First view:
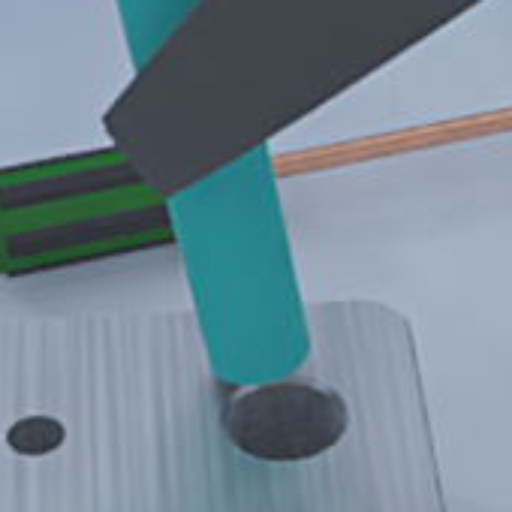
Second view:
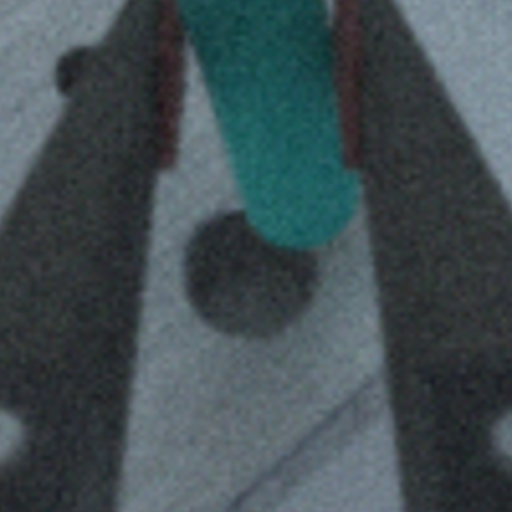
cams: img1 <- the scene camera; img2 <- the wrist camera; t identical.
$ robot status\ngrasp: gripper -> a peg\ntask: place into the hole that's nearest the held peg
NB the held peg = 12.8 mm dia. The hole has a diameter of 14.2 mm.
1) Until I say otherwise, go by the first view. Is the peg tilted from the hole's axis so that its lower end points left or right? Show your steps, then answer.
Lower end at (259, 350)
50 mm back along its center line: (179, 12)
If it were straight, that would be at (244, 7)
The difference has a component of 65.6 px left
At about 9.2 px/mm, that's 65.6 / 9.2 = 7.1 mm
Its tail end leans asin(7.1 / 50) = 8° that way, so its lower end points right
Answer: Right

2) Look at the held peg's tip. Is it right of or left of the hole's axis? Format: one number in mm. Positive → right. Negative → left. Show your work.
Lower end at (259, 350), hole at (284, 417)
Gap along the axis ≈ 3.3 mm
Pushed straight in, it lands at (259, 370)
Its miss has a component of 22.9 px left
Scale that way ≈ 8.16 px/mm
Offset = 22.9 / 8.16 = 2.8 mm
Answer: -2.8

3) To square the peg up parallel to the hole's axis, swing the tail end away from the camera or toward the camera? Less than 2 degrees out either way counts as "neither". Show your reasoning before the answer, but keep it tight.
If it were straight, the peg would be seen about 49° from end-on
It's seen about 49° from end-on
Its tail end leans 49 - 49 = 0°
Answer: neither

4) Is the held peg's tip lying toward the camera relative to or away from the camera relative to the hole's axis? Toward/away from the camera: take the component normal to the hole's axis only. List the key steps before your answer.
The first view: lower end at (259, 350), hole at (284, 417)
The second view: lower end at (300, 192), hole at (252, 269)
Let g be the gap along the axis, d the offset away from the first view's camera, and s the offset to the right in the first view
s ≈ -2.8 mm
In the first view it looks 8.4 mm out along the axis: 0.74 g + 0.68 d = 8.4
In the second view it looks 6.2 mm across the axis (right is positive): 0.86 d + 0.5 s = 6.2
Solving: g = 3.2 mm, d = 8.8 mm
Answer: Away
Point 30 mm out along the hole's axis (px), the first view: (278, 223)
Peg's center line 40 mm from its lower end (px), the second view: (258, 20)
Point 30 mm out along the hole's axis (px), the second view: (242, 192)
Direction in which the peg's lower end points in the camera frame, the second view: [0.12, 0.53, 0.84]
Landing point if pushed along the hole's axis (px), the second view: (300, 200)
